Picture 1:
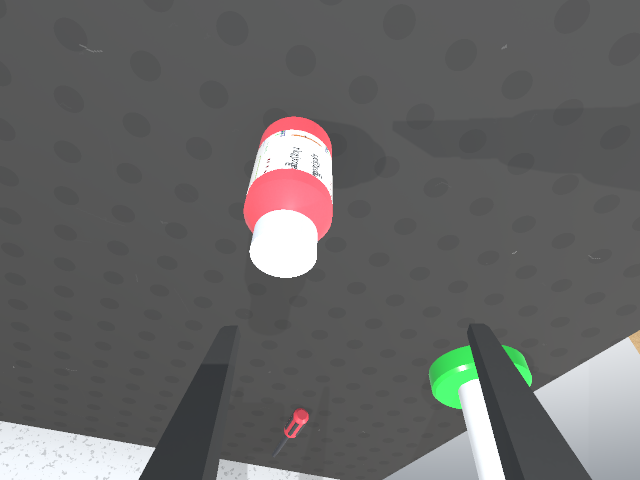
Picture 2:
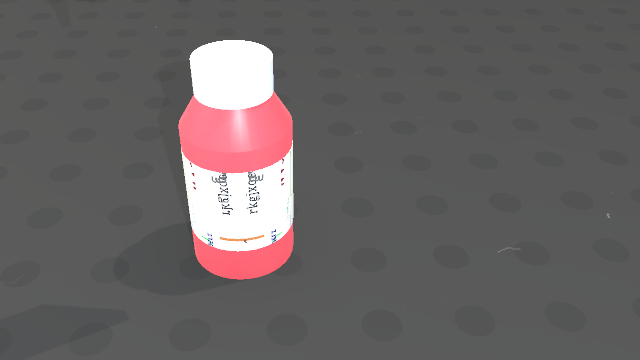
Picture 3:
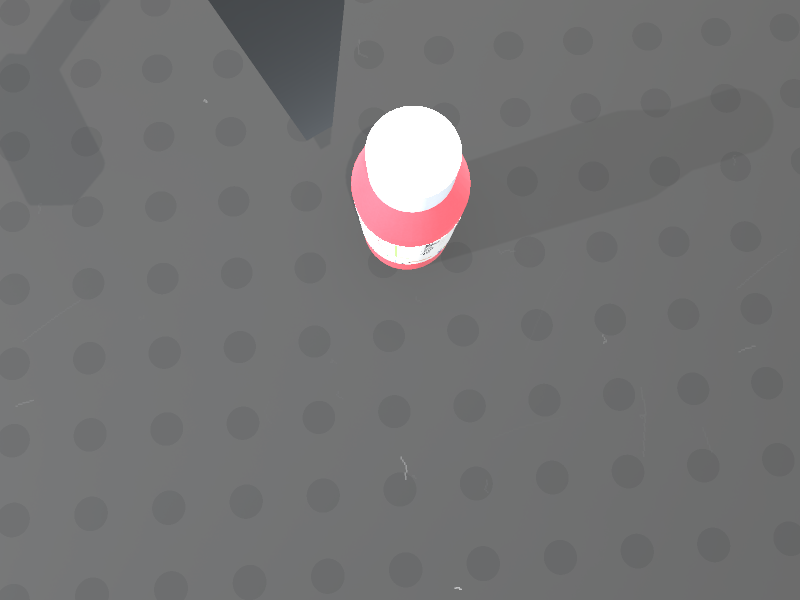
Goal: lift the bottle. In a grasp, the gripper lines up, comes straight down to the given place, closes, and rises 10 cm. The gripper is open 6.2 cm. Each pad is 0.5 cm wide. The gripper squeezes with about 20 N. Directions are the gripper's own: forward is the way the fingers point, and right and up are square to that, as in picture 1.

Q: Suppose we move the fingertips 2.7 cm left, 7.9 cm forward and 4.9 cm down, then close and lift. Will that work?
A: No

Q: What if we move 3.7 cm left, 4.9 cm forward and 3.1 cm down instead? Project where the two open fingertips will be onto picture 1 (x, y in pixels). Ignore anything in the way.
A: [184, 276] and [332, 274]

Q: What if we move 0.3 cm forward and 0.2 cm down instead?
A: [242, 323] and [463, 321]

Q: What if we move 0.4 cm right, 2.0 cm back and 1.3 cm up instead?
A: [230, 373] and [522, 372]

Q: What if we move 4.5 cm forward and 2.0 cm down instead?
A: [267, 262] and [427, 260]

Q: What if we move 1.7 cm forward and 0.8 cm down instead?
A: [252, 300] and [448, 297]

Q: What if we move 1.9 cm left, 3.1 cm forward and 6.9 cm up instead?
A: [119, 22] and [407, 11]

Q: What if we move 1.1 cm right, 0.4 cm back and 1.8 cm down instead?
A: [283, 375] and [496, 374]
